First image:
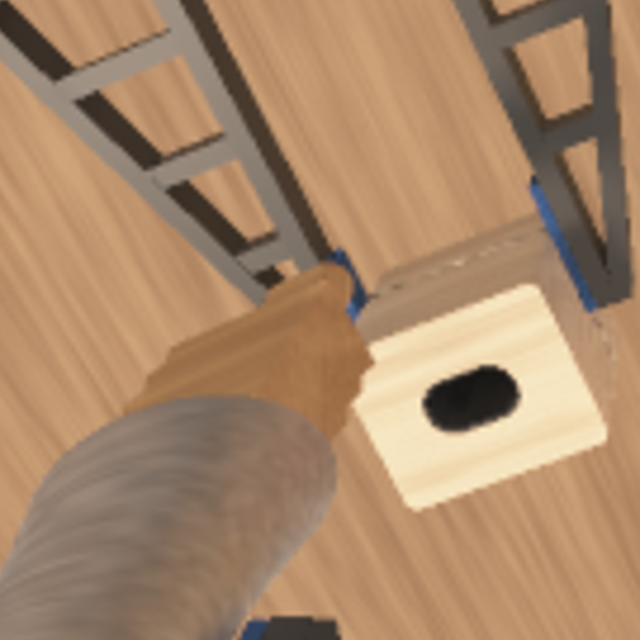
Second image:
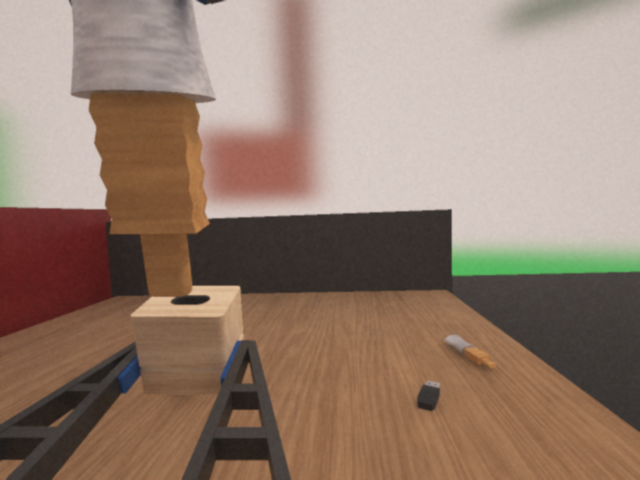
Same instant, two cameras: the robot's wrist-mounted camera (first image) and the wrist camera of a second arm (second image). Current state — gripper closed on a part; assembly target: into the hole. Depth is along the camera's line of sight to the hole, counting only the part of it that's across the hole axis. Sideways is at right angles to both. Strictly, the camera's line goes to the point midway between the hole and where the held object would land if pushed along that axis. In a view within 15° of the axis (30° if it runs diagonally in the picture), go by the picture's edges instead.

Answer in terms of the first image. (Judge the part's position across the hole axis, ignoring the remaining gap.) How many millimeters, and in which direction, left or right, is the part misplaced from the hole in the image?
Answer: 18.3 mm, left
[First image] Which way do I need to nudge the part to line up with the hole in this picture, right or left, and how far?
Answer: Right, 18.3 mm
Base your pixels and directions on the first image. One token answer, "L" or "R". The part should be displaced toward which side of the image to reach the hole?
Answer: R
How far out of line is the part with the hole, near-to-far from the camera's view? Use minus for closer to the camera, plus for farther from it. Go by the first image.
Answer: -9.8 mm
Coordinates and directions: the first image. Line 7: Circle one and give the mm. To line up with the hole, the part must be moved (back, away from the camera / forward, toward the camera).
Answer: Back, away from the camera, 9.8 mm
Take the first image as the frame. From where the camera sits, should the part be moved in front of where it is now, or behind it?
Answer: behind
